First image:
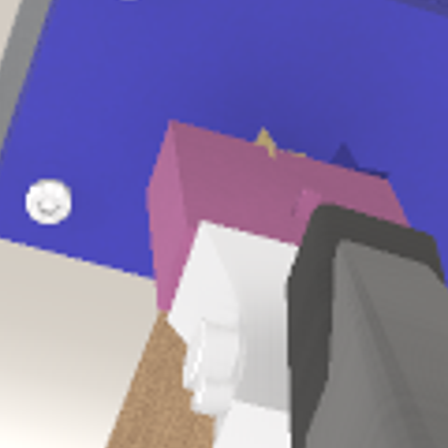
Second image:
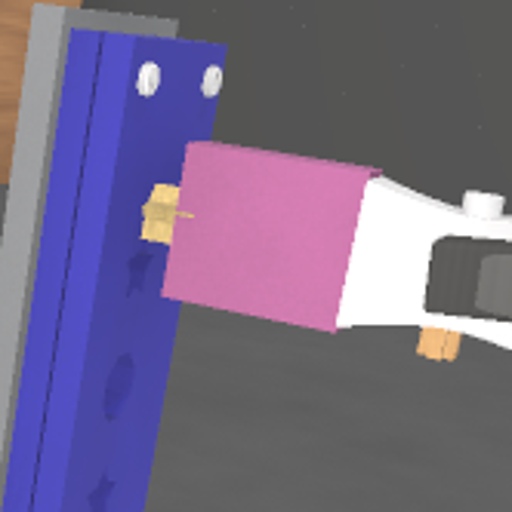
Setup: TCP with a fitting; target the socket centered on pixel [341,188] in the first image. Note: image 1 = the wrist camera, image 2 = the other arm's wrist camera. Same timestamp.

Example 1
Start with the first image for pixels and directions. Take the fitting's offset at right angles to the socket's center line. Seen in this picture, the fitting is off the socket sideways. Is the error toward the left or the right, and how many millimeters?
Toward the left, 7.2 mm

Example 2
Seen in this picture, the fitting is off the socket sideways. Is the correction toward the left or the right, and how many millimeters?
Toward the right, 7.2 mm

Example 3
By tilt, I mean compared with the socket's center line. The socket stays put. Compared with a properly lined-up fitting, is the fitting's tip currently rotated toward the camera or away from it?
The tip is rotated 2° away from the camera.

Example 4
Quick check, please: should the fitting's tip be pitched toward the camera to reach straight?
Yes

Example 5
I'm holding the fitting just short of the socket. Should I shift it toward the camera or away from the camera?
I should shift it away from the camera.

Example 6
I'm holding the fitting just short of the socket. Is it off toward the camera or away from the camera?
It's off toward the camera.
